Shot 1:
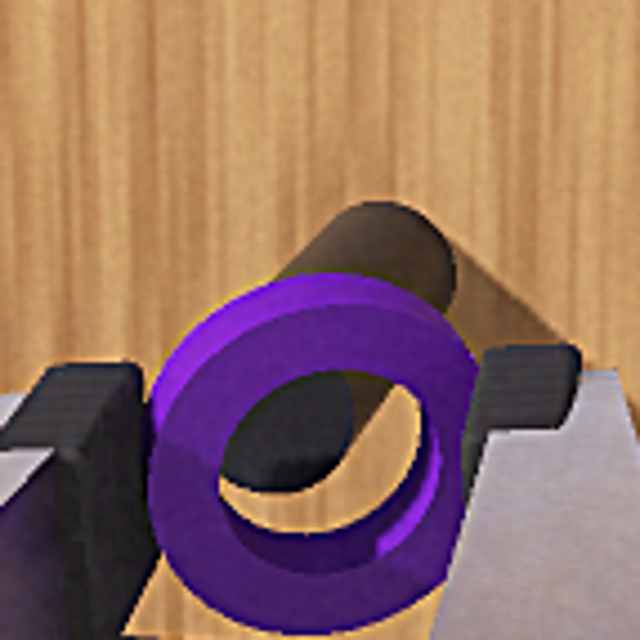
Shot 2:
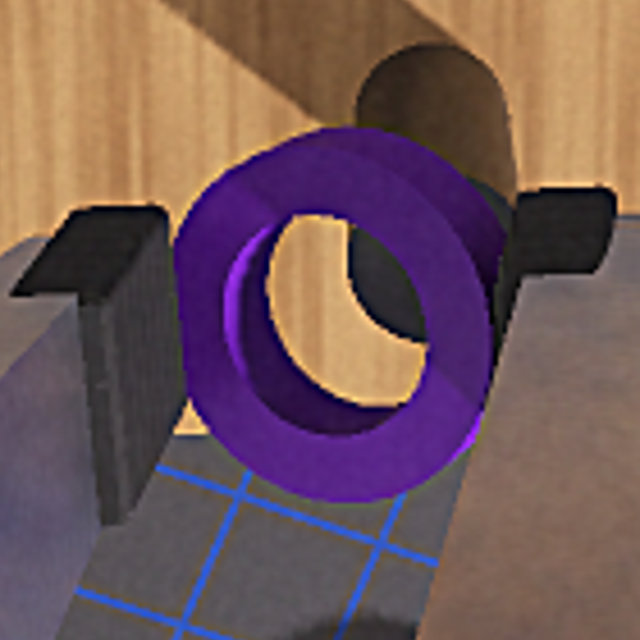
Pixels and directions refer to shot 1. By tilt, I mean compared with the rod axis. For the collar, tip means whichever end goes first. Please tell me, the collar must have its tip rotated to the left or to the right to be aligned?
To the right.
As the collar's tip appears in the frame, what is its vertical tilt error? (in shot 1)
Tip tilted up
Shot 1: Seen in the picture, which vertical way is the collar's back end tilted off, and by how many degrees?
Down, 4°
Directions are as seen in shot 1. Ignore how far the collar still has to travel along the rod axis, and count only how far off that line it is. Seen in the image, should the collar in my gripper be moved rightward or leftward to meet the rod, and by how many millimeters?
Leftward, 4.7 mm
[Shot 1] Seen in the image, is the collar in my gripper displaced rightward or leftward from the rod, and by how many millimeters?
Rightward, 4.7 mm
